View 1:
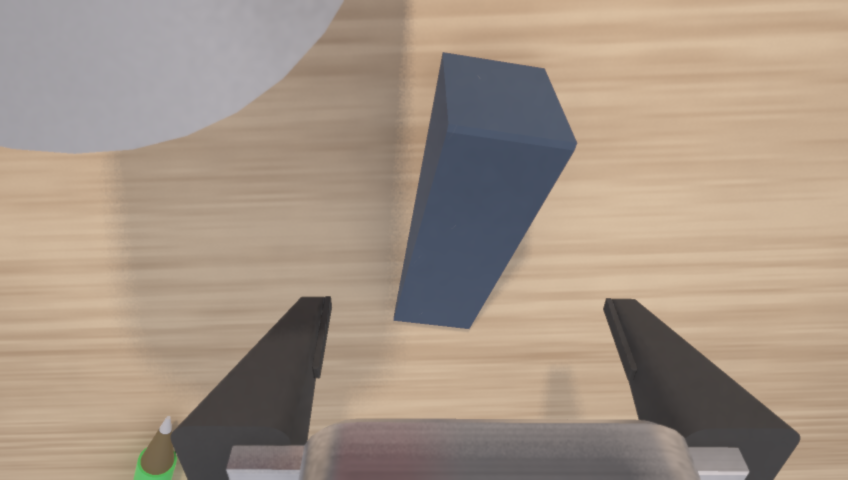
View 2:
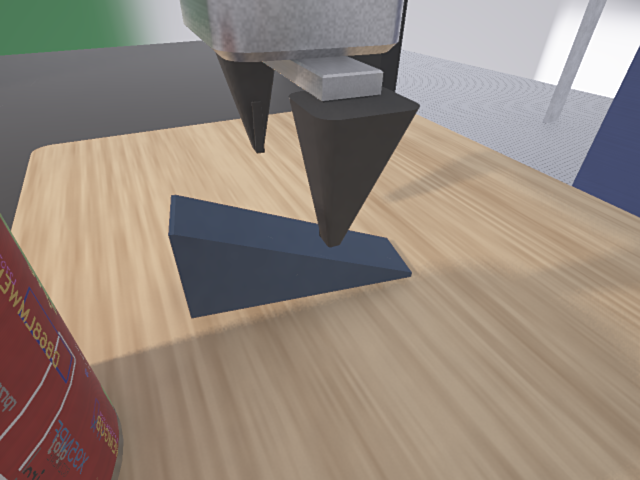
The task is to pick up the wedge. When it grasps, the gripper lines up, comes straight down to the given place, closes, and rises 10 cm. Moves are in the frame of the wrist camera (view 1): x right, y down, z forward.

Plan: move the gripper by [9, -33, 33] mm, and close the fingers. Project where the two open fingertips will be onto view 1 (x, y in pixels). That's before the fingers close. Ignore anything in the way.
[375, 189] and [600, 191]

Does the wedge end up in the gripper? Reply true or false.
true
